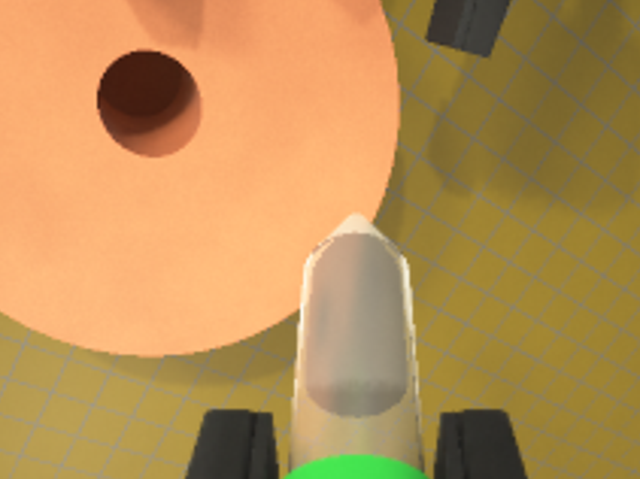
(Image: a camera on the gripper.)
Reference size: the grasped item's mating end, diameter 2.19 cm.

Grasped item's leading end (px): (356, 224)
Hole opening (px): (150, 105)
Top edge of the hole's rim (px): (142, 50)
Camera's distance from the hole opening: 19.7 cm
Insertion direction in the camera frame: [-0.31, -0.55, 0.77]
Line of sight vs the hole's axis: 13.2 degrees

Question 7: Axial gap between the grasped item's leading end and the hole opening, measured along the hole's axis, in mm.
Can't tell exactly when looking along the axis: probably 25 to 46 mm. A side view would settle it.
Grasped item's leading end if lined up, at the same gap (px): (170, 153)
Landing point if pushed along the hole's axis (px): (309, 170)
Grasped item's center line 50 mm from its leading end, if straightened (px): (446, 328)

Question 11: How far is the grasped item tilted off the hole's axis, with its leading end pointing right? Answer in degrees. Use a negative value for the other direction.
17.7

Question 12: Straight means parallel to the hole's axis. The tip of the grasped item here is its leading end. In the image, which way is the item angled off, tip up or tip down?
Tip up

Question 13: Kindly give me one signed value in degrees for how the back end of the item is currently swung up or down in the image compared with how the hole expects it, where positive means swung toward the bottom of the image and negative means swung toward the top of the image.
+11.5°

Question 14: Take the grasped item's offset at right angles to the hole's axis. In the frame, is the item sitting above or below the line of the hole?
Below

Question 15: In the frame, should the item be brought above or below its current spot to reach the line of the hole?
Above
